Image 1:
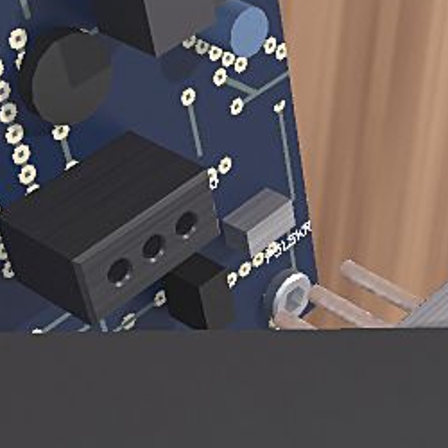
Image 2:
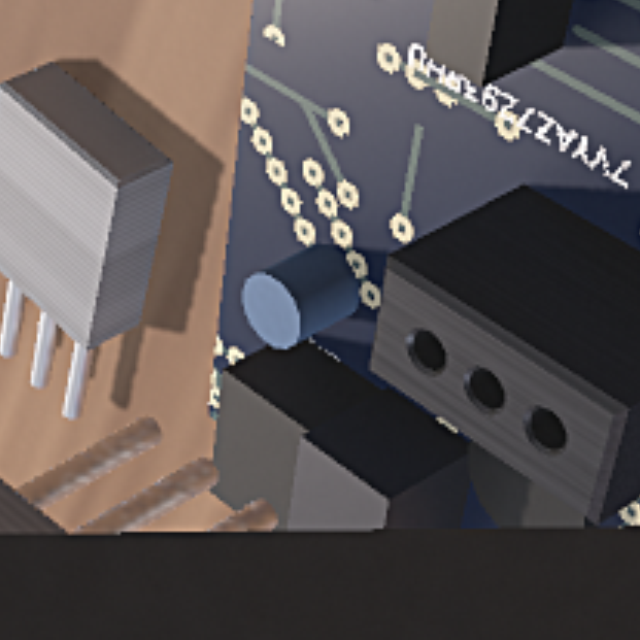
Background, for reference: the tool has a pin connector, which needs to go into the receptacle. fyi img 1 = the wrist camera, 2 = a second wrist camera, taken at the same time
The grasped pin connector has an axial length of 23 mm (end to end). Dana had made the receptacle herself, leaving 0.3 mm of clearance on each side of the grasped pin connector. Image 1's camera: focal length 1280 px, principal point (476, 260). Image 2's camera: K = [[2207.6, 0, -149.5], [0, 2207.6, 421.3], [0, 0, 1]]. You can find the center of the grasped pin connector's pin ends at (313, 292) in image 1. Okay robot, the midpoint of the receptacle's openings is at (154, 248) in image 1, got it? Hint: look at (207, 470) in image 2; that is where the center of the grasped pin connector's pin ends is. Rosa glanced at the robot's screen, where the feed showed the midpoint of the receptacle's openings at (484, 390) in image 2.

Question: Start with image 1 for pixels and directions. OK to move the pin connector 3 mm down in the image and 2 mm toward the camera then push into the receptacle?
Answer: Yes. It's already straight, so go ahead.
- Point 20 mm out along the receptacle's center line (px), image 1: (345, 352)
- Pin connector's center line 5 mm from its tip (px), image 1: (362, 320)
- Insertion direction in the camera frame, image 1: [-0.80, -0.38, 0.47]
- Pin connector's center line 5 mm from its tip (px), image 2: (122, 520)
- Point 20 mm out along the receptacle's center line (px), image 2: (153, 581)
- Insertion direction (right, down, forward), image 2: [0.81, -0.40, 0.43]
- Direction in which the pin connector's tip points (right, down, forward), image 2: [0.79, -0.41, 0.45]
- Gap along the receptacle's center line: 14 mm
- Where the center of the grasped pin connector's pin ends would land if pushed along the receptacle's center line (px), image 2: (426, 349)
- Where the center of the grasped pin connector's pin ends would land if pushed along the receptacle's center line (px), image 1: (187, 226)
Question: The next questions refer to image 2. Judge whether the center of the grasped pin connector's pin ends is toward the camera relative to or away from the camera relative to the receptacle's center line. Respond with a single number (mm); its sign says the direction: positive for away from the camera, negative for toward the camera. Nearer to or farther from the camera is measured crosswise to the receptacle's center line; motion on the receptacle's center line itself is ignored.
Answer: 2
